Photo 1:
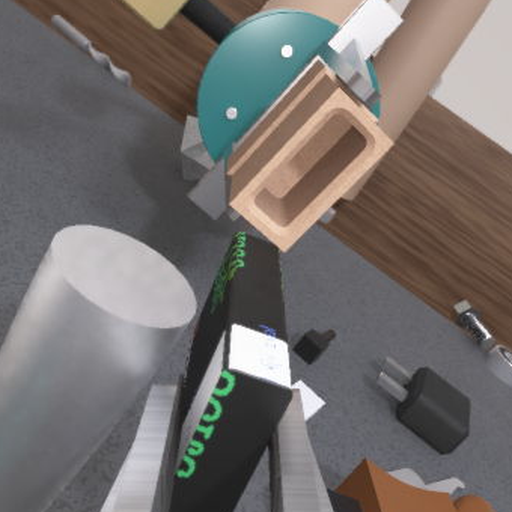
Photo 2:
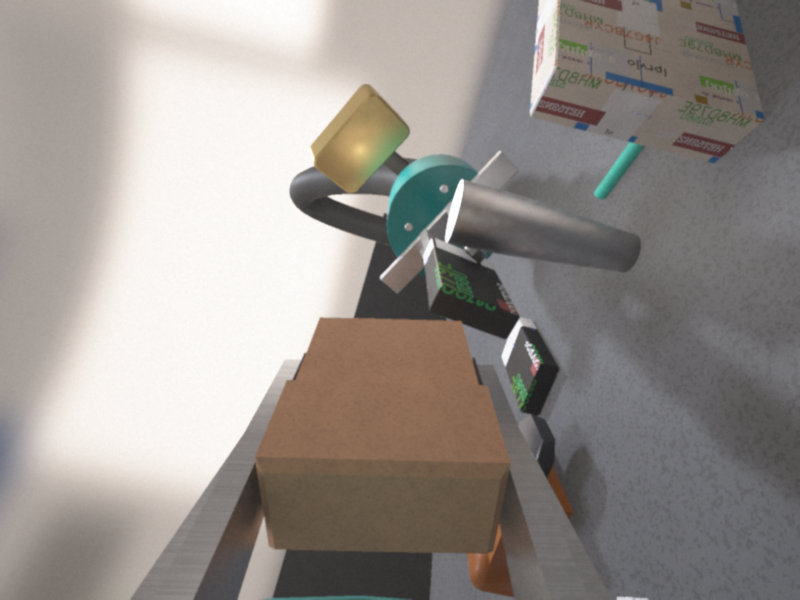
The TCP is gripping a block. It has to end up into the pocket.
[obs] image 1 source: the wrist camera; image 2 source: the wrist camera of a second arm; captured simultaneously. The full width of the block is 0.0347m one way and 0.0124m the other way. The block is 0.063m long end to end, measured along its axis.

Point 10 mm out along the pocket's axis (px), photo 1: [313, 184]
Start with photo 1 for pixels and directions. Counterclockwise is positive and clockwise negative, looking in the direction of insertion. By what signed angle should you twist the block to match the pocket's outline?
-20.5°
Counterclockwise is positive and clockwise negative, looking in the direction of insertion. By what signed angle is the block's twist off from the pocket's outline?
+20.5°
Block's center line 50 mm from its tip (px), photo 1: [225, 411]
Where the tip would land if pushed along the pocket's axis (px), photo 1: [236, 254]
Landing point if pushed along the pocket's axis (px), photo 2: [489, 354]
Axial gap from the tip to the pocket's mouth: 29.2 mm
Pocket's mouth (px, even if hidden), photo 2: [390, 349]
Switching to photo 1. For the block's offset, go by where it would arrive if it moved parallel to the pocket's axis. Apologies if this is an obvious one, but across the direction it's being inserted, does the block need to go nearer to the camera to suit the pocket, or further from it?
nearer
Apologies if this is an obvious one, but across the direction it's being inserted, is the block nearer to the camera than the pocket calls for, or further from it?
further
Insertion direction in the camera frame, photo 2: [0.00, 0.43, -0.90]
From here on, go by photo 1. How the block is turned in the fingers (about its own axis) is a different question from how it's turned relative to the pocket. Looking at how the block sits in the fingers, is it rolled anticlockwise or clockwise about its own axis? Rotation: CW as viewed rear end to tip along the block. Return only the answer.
Clockwise
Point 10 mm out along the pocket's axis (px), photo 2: [390, 334]
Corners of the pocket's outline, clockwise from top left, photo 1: [338, 111], [371, 144], [284, 232], [250, 203]
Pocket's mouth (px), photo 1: [310, 174]
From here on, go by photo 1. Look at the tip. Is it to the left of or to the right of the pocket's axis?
Left
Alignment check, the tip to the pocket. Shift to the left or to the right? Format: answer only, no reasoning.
Right
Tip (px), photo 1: [233, 295]
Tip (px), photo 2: [475, 313]
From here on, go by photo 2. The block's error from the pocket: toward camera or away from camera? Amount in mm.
Away from camera, 7.1 mm.
